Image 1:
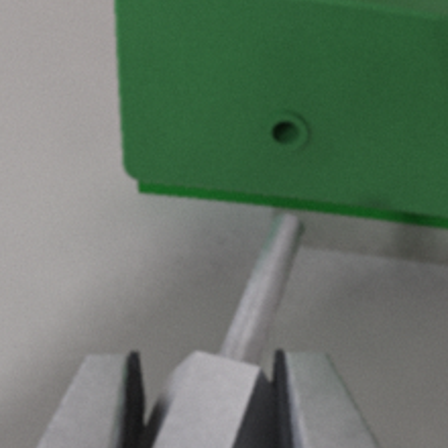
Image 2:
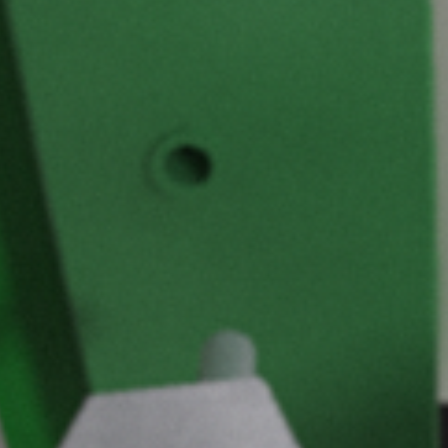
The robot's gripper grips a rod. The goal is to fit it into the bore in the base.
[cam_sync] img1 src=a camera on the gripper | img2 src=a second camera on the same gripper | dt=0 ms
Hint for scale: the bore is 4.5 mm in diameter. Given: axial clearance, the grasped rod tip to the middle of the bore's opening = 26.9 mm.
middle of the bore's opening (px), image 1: x=285, y=133
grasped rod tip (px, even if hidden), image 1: x=289, y=224
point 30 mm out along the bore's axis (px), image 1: x=274, y=262
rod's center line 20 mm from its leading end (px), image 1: x=244, y=346
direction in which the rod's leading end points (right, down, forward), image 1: [0.30, -0.70, 0.65]
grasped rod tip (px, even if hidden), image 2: x=228, y=352
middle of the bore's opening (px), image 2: x=187, y=166
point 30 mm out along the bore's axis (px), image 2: x=172, y=369
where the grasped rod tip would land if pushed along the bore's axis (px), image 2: x=230, y=175
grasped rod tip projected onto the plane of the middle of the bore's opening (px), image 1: x=296, y=113

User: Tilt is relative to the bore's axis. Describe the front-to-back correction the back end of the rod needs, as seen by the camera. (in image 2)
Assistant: Leaning away from the camera

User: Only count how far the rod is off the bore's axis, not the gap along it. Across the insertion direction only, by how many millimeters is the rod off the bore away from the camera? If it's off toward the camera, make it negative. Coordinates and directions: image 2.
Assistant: +0.7 mm

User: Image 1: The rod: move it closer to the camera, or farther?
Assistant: Farther

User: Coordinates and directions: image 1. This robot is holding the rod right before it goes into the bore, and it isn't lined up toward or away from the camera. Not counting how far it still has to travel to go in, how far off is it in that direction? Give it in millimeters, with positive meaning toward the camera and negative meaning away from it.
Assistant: +3.7 mm
